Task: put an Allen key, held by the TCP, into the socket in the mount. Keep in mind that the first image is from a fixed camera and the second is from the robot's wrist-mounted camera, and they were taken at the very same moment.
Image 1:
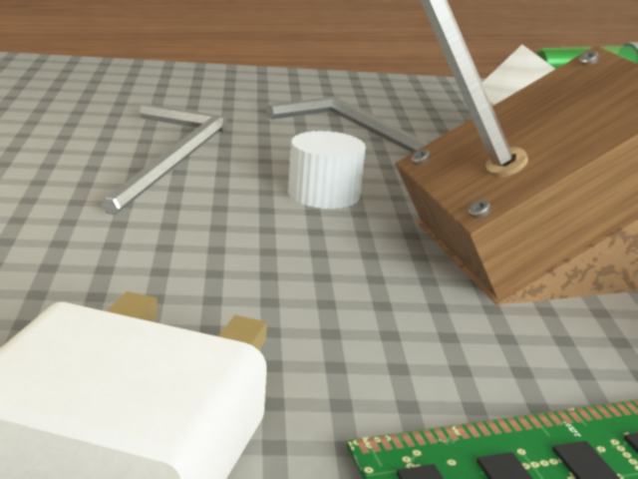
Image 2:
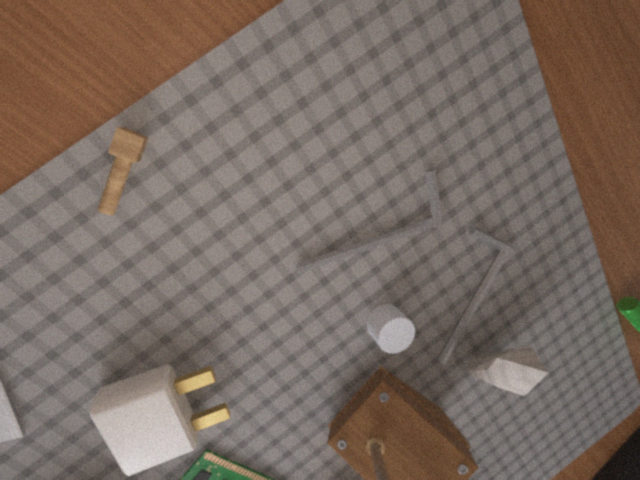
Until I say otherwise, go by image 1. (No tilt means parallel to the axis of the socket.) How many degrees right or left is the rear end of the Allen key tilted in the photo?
2.2° left.
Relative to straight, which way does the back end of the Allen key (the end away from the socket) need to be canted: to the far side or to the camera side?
Camera side
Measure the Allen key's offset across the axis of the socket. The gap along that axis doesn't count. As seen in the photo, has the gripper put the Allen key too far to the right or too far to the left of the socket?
It has put it too far to the left.
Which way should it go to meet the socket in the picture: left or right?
Right
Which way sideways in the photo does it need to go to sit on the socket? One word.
right
